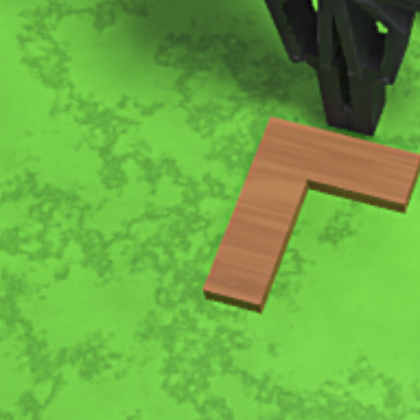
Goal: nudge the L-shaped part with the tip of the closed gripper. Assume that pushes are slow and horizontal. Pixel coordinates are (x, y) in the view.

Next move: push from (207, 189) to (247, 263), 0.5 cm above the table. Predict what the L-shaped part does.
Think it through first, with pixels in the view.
In the view, it goes mostly down.
The center of mass is at (299, 199).
The push's line passes left of the center of mass.
Pushing down, left of the center of mass, turns it counterclockwise.
Answer: It slides, and turns counterclockwise by about 25° (seen from above).
